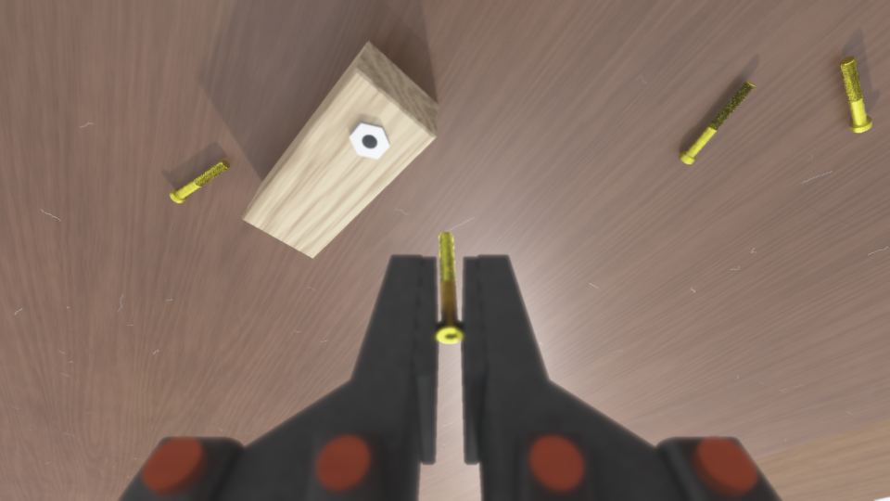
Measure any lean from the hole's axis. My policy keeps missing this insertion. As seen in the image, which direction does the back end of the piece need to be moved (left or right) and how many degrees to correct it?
Left, 2 degrees
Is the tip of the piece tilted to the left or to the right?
The tip is tilted to the left.
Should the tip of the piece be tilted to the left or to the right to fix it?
The tip should be tilted to the right.
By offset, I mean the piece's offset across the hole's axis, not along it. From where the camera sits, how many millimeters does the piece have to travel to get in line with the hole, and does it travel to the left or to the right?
20.3 mm, to the left
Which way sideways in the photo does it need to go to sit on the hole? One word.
left
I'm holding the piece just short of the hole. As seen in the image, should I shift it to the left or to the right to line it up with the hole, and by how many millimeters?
To the left, 20.3 mm
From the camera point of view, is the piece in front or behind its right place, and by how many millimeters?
Behind, 2.4 mm
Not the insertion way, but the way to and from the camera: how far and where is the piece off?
2.4 mm too far from the camera
